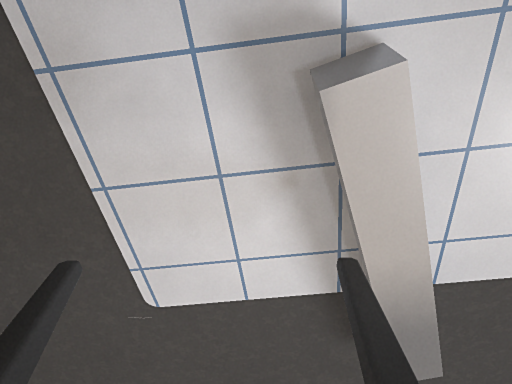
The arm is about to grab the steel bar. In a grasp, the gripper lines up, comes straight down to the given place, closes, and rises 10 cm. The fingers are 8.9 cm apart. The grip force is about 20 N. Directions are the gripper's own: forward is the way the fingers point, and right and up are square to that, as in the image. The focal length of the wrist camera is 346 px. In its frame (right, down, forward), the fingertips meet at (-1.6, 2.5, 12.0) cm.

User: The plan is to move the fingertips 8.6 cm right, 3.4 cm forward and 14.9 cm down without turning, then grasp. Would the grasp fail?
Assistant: Yes
